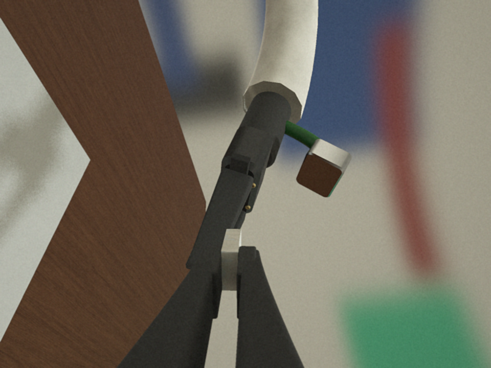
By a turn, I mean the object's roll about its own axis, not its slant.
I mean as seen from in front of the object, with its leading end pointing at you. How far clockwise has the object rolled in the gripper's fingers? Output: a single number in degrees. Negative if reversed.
0
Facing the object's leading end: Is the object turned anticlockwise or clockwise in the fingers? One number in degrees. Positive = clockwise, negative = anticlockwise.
0
